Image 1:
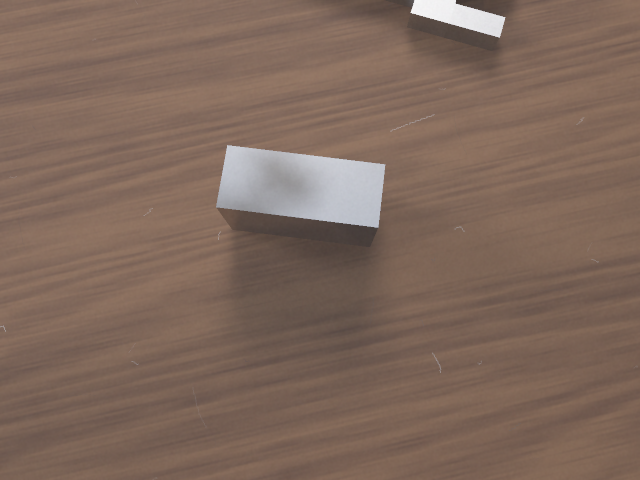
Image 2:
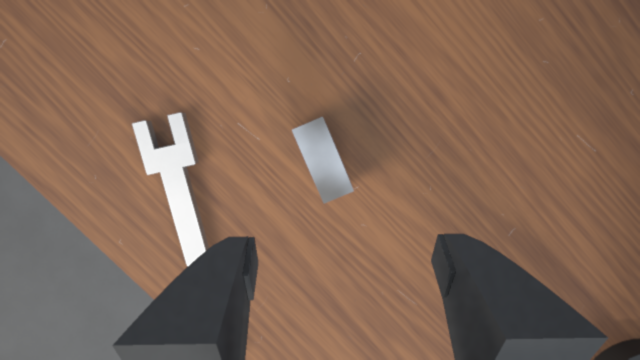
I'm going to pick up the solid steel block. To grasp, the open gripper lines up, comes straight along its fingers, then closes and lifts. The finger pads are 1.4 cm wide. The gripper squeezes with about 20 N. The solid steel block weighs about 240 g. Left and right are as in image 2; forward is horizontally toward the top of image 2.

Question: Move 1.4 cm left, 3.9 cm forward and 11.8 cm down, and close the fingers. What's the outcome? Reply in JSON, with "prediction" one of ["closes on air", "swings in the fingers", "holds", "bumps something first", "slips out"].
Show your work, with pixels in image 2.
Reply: Open fingertips: (261, 131) and (360, 130)
Their height above the table: 2.1 cm
Way in: clear.
The fingers overlap it by 1.4 cm from their tips.
Width at the pads: 2.8 cm
Once gripped, the pads press on it head-on.
Weight: about 240 g
Center of mass: (322, 158)
The pads can hold that.
Answer: {"prediction": "holds"}
